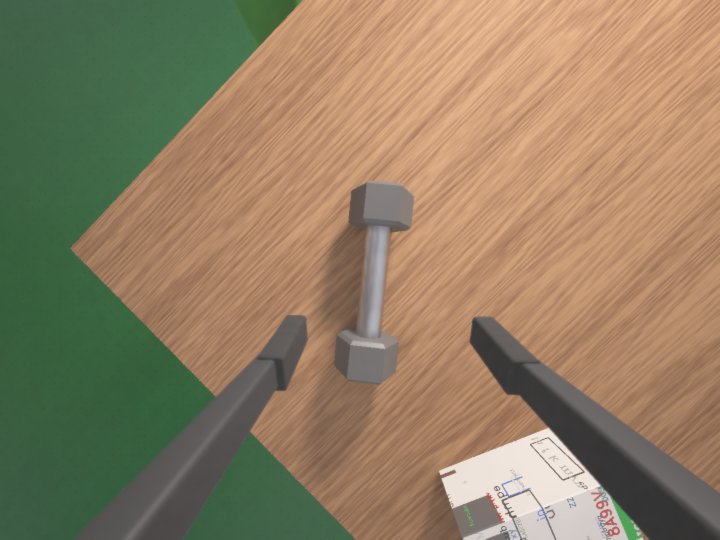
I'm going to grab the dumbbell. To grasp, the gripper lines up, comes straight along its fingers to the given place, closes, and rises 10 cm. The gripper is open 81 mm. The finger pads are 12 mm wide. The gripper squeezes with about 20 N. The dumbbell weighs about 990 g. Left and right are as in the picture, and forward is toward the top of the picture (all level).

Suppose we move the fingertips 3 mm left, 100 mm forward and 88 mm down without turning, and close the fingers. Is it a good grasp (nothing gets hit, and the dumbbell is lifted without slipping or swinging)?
No

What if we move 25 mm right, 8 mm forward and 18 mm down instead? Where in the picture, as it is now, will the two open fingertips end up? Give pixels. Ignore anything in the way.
[357, 306] and [501, 307]

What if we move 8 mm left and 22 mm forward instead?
[290, 284] and [453, 285]

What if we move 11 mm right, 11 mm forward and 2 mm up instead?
[328, 306] and [496, 307]

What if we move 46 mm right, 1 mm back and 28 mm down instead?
[392, 319] and [528, 321]
